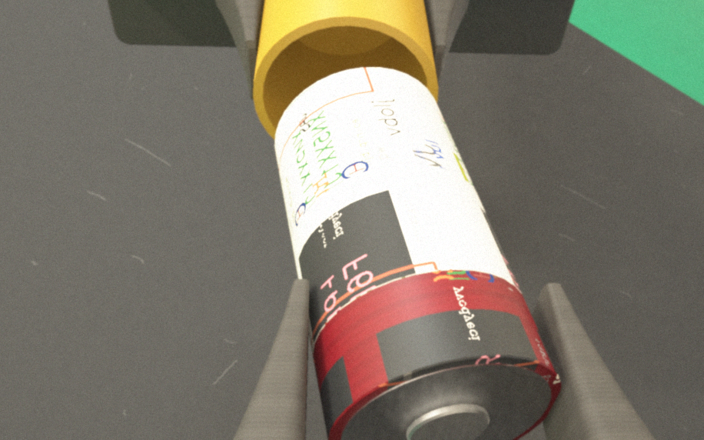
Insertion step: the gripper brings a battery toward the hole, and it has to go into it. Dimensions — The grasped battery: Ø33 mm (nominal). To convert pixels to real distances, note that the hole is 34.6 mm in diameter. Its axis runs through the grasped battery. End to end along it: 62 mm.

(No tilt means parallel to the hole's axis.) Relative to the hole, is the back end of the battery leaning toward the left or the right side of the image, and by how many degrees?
Toward the right side, 10 degrees

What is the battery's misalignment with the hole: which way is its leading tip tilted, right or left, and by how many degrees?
Left, 10 degrees

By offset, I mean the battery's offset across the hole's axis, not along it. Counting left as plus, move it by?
2.3 mm

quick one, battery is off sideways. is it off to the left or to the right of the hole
to the right
